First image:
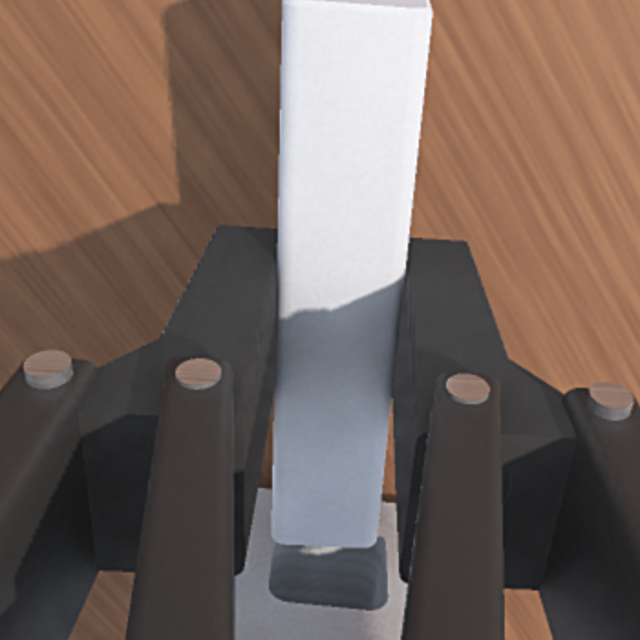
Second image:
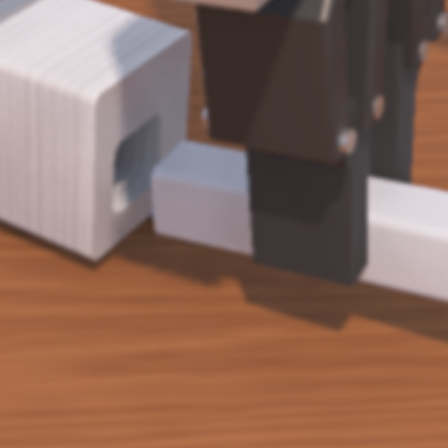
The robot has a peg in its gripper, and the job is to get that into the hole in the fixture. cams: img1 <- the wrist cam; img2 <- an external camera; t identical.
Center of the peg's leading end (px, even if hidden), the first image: (326, 509)
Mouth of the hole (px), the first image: (329, 562)
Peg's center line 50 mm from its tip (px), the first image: (342, 254)
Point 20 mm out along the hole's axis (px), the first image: (346, 466)
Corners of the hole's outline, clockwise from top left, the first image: (277, 518), (385, 530), (388, 612), (266, 600)
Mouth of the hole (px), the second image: (137, 164)
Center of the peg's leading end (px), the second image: (168, 185)
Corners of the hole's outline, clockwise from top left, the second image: (114, 146), (161, 110), (158, 180), (112, 218)
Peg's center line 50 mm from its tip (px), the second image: (373, 230)
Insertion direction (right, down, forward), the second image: [-0.82, -0.31, 0.48]
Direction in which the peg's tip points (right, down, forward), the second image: [-0.86, -0.17, 0.48]
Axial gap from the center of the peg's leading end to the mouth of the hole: 7.8 mm
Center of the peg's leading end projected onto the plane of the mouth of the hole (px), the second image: (140, 175)
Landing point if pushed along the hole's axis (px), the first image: (320, 545)
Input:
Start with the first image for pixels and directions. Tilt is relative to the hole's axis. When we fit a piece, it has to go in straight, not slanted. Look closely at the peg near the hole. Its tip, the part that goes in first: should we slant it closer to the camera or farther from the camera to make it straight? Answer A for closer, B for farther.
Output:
A
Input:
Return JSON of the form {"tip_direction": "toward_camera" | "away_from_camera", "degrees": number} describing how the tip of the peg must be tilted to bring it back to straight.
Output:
{"tip_direction": "toward_camera", "degrees": 7}
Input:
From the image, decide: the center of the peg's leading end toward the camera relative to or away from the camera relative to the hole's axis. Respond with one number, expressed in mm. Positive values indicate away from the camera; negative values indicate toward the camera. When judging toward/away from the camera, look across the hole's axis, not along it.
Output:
3.9
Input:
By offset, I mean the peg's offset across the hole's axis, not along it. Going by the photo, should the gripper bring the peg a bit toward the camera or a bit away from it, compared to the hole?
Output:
A bit toward the camera, 3.9 mm.
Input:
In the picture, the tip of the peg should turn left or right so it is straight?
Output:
left
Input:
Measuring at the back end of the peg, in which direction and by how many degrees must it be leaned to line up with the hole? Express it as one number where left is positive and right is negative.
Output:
-4°
